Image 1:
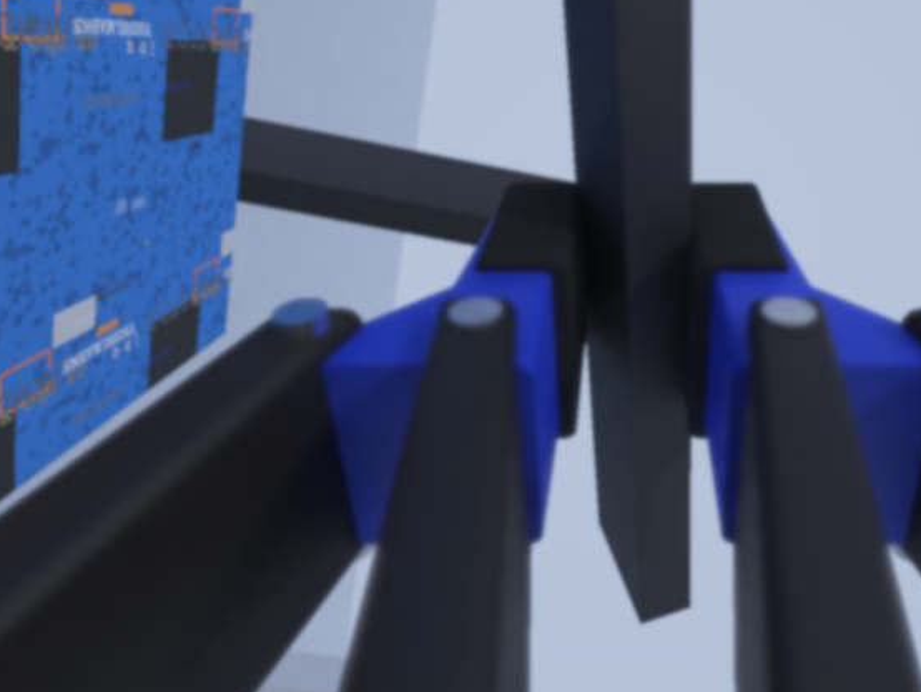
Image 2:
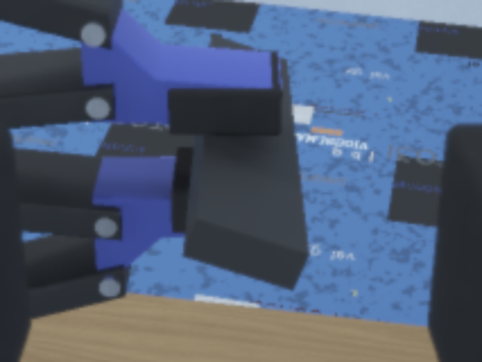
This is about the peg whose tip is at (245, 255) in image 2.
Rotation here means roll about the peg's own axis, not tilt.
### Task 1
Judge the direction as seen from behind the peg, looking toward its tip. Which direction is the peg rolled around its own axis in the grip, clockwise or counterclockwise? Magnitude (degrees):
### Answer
19.4° counterclockwise
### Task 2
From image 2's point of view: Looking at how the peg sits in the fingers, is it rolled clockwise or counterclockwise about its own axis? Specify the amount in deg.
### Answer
19.4° clockwise
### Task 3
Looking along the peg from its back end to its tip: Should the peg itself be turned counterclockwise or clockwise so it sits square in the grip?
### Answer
clockwise
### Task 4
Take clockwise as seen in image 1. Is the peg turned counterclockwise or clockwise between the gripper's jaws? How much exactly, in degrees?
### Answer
19.4° counterclockwise
